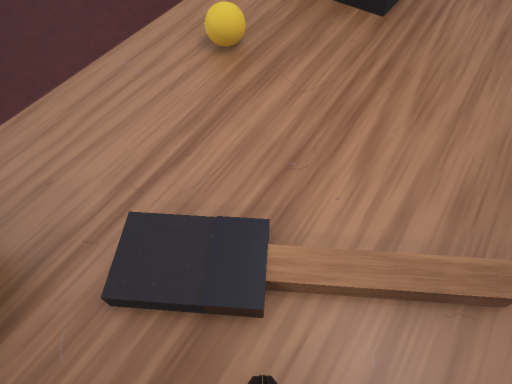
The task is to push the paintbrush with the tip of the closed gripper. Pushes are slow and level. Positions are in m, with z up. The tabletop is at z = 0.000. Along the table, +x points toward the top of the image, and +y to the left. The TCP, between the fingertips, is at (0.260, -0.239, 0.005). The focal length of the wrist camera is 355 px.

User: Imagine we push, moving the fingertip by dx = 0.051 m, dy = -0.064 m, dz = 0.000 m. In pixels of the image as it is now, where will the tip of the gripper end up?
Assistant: (395, 260)

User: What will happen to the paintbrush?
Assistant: It slides, and turns counterclockwise by about 10° (seen from above).
